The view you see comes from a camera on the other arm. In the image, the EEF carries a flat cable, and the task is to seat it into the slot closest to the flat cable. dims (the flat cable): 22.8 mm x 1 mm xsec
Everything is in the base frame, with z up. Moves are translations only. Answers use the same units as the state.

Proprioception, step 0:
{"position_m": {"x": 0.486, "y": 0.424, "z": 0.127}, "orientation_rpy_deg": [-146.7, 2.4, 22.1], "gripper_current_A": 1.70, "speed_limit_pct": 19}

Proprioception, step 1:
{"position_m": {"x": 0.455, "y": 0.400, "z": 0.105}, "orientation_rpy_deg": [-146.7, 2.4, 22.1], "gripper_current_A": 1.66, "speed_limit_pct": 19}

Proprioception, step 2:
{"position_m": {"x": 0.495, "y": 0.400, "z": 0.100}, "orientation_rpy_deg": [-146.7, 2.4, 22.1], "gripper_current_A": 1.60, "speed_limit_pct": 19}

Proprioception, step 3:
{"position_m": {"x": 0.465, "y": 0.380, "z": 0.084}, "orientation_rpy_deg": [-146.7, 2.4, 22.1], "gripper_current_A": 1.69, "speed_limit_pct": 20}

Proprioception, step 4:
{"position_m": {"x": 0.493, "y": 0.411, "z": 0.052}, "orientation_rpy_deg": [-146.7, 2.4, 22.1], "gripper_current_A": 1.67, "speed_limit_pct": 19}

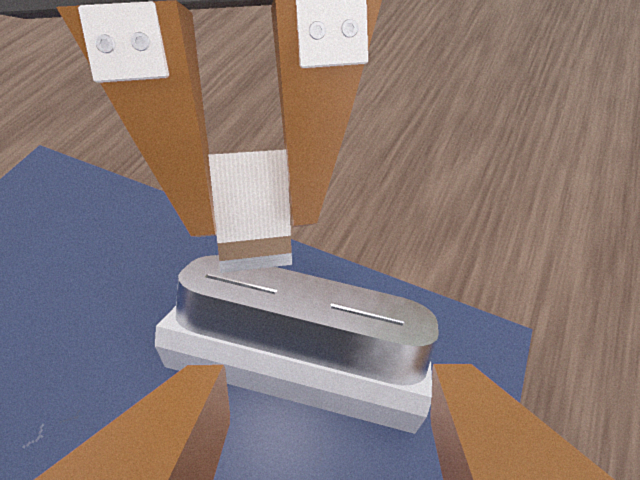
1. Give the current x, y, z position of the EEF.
{"x": 0.493, "y": 0.411, "z": 0.052}
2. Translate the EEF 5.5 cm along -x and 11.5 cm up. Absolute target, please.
{"x": 0.438, "y": 0.411, "z": 0.167}
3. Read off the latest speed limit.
19%
